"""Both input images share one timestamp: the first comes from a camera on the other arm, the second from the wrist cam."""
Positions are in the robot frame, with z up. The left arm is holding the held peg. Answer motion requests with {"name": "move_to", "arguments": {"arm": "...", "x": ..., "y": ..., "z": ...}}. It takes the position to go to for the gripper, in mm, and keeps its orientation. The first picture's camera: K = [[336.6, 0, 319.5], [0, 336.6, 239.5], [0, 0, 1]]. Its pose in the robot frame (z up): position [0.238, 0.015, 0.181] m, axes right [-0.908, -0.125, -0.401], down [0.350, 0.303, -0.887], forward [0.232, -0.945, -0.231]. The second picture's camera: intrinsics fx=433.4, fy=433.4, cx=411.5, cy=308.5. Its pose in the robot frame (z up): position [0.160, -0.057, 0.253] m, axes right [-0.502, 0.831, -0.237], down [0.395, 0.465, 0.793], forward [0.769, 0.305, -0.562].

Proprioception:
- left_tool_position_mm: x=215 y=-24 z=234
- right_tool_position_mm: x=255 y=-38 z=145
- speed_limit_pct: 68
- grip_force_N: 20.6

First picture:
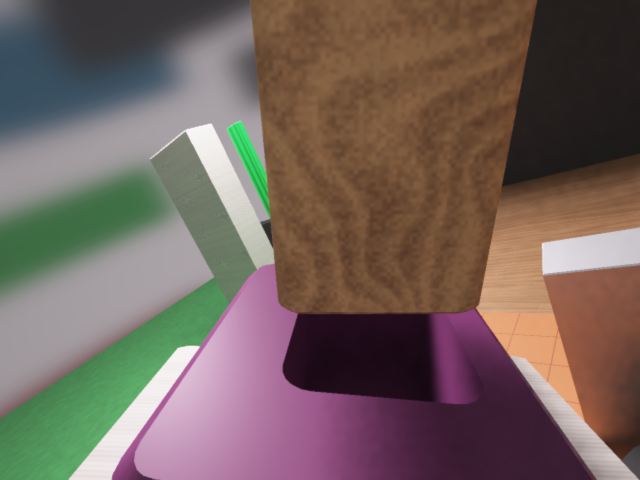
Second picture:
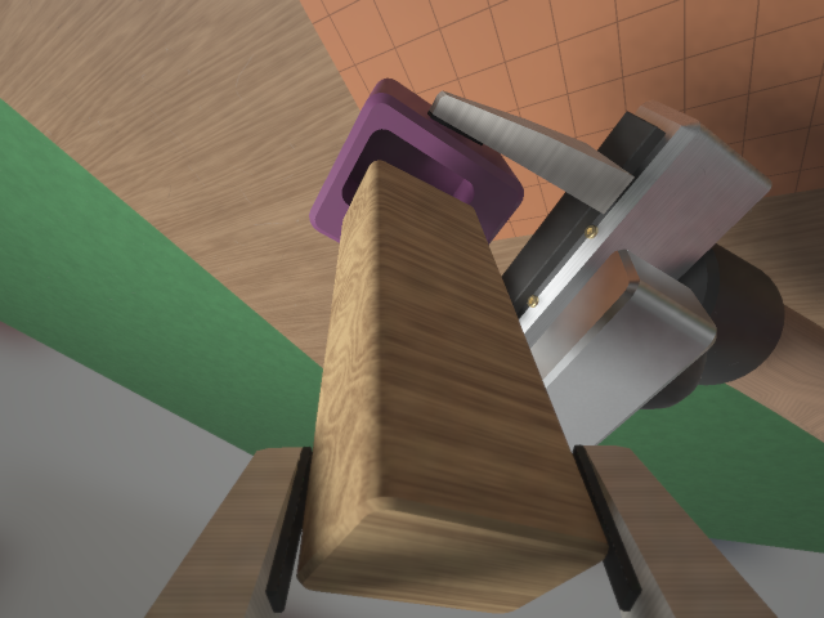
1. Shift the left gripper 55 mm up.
{"name": "move_to", "arguments": {"arm": "left", "x": 215, "y": -24, "z": 289}}
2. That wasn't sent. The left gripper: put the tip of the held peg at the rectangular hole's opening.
{"name": "move_to", "arguments": {"arm": "left", "x": 218, "y": -26, "z": 222}}
